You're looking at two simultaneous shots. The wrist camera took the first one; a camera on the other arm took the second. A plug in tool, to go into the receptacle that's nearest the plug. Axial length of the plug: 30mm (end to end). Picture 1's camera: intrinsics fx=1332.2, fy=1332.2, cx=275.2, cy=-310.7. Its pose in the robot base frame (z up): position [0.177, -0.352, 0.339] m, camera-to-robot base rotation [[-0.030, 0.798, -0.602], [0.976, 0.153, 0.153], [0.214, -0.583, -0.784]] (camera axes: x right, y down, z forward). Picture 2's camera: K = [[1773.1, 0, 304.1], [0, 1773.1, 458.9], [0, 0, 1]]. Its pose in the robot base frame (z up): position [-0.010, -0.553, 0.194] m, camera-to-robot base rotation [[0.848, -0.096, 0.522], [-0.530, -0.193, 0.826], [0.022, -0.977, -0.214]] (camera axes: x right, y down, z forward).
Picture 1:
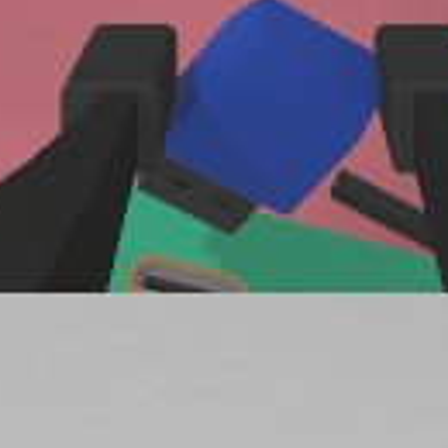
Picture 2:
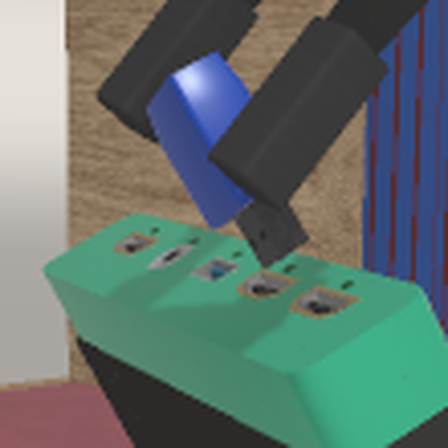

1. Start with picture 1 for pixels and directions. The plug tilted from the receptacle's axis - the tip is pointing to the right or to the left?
Left
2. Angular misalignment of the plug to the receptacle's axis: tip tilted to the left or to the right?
Left
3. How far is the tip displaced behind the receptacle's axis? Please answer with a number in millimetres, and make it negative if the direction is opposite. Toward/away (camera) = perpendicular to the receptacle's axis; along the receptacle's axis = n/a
2
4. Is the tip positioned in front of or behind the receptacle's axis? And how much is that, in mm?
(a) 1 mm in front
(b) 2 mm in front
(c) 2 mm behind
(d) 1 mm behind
c
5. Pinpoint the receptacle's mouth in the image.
(190,284)
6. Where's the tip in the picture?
(185,200)
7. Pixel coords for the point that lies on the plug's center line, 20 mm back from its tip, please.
(273,100)
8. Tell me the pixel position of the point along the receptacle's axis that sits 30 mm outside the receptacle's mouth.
(253,105)
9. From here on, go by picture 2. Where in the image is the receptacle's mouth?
(320,303)
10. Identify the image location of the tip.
(284,256)
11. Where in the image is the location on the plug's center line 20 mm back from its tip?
(215,139)
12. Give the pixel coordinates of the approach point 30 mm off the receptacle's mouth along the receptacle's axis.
(234,128)
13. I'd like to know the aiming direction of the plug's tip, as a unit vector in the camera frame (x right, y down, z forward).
[0.51, 0.86, 0.07]
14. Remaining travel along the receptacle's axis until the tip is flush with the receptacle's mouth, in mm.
10 mm
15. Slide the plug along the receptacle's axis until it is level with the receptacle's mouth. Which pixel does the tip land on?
(314,316)
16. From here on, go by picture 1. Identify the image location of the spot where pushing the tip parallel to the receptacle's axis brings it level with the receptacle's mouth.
(165,259)
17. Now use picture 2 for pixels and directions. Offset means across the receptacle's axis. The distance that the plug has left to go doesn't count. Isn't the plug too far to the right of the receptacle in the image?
No
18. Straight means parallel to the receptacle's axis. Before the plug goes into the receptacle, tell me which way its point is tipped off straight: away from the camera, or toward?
Toward
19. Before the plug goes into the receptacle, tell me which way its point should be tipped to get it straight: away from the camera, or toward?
Away
